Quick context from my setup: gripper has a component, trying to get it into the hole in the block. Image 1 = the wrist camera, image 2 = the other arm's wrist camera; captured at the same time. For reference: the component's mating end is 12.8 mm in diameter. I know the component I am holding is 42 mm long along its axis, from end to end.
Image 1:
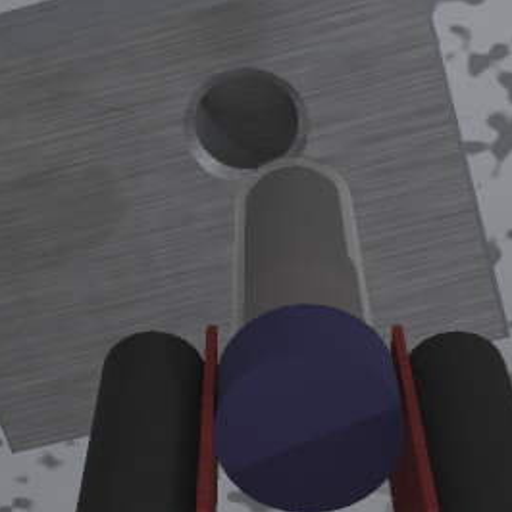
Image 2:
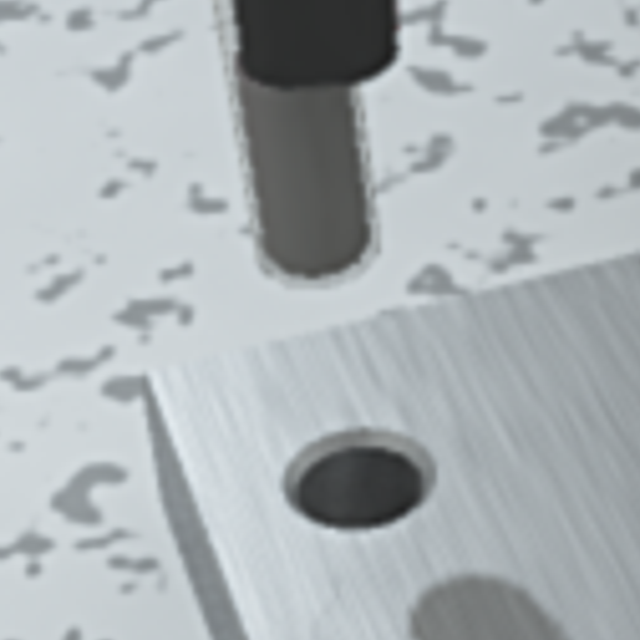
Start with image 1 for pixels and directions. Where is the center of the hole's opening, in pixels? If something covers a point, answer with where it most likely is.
[246, 126]

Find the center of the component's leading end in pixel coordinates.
[293, 204]

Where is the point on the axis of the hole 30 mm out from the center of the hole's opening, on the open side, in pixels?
[245, 239]

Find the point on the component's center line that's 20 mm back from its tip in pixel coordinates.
[299, 295]

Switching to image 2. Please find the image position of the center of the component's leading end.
[319, 254]

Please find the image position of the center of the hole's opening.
[359, 478]

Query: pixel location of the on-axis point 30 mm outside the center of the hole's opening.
[333, 246]

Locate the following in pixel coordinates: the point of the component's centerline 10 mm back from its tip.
[307, 172]

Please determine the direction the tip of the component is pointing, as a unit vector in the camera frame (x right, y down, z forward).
[0.10, 0.72, 0.69]

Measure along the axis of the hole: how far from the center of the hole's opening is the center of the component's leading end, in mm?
25.3 mm

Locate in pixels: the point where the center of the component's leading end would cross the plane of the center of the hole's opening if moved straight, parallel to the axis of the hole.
[342, 446]

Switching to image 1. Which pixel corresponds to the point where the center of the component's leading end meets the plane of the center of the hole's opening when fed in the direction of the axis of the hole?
[287, 114]

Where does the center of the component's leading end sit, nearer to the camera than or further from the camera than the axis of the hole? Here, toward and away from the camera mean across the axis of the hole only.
nearer

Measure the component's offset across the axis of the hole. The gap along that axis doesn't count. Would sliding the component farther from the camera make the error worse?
No

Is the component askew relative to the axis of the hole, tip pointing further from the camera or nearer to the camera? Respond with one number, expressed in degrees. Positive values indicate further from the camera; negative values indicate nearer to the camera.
1

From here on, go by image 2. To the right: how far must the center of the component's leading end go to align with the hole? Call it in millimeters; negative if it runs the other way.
1.4

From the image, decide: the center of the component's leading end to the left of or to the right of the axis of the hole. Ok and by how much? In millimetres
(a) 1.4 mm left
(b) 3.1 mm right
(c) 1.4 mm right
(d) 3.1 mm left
a
